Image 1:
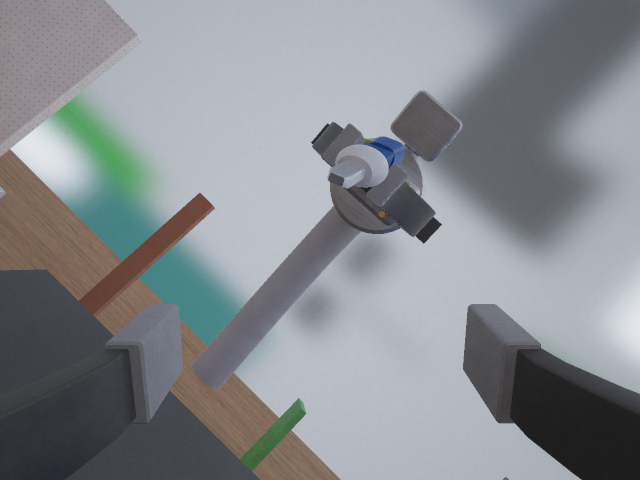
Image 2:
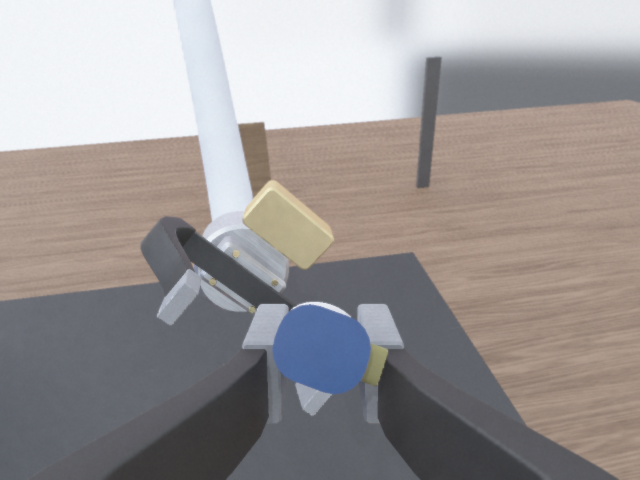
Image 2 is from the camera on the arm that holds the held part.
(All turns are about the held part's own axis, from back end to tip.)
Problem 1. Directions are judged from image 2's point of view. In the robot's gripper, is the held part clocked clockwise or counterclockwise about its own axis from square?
clockwise

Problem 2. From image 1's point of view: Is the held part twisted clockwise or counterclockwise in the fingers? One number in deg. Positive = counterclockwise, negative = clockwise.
20

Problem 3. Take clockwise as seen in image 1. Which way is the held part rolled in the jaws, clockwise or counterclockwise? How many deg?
counterclockwise, 20°
